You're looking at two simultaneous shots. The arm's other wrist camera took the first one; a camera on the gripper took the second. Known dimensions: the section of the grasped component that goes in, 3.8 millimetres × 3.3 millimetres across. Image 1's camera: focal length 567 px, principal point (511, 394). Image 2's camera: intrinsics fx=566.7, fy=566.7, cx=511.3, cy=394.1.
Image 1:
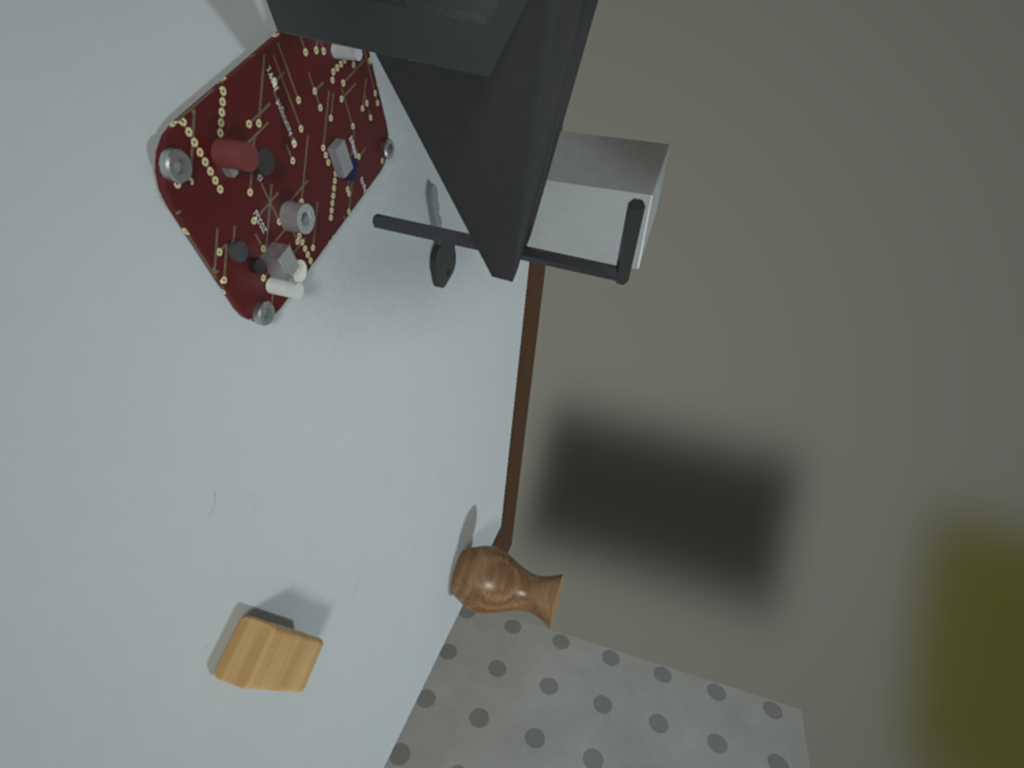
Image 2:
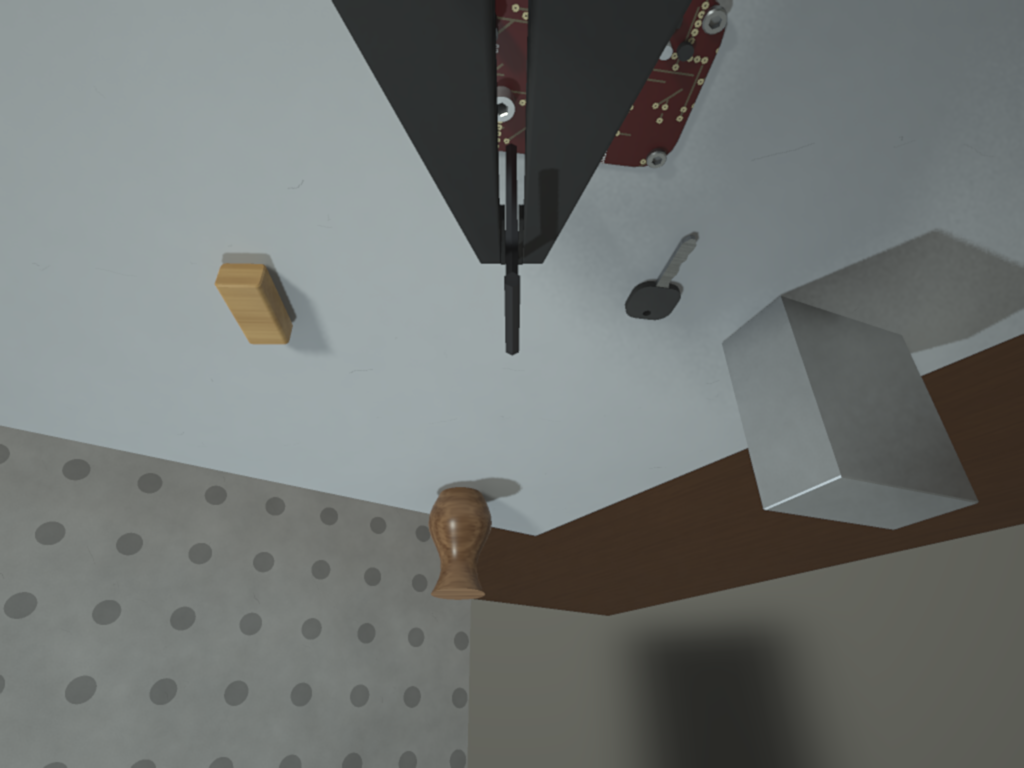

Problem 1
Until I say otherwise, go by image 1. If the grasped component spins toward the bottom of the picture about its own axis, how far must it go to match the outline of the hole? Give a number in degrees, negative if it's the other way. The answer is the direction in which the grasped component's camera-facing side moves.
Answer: -8
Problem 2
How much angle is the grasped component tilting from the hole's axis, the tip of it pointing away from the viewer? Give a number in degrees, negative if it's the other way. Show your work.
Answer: Tip at (375, 220)
50 mm back along its center line: (552, 259)
If it were straight, that would be at (552, 250)
The difference has a component of 1.4 px away from the viewer
At about 0.76 px/mm, that's 1.4 / 0.76 = 1.8 mm
Its tail end leans asin(1.8 / 50) = 2° that way, so its tip points toward the viewer
So: -2
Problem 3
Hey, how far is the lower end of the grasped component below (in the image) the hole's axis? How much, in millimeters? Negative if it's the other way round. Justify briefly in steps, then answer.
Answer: Tip at (375, 220), hole at (306, 219)
Gap along the axis ≈ 20.6 mm
Pushed straight in, it lands at (308, 209)
Its miss has a component of 10.4 px toward the top of the picture
Scale that way ≈ 3.7 px/mm
Offset = 10.4 / 3.7 = 2.8 mm
So: -2.8
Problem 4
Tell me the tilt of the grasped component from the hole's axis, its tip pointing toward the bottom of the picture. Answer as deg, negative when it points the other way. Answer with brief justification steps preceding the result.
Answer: Tip at (375, 220)
50 mm back along its center line: (552, 259)
If it were straight, that would be at (552, 250)
The difference has a component of 8.6 px toward the bottom of the picture
At about 4.04 px/mm, that's 8.6 / 4.04 = 2.1 mm
Its tail end leans asin(2.1 / 50) = 2° that way, so its tip points toward the top of the picture
So: -2
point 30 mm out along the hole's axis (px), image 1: (403, 236)
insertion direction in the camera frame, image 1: [-0.95, -0.22, 0.21]
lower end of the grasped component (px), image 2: (511, 148)
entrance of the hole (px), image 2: (501, 109)
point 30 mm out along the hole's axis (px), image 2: (501, 172)
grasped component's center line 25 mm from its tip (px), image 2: (511, 210)
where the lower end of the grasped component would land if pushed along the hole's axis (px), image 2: (510, 106)
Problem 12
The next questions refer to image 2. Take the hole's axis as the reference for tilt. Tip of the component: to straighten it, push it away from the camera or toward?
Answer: Away
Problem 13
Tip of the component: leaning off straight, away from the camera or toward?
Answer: Toward
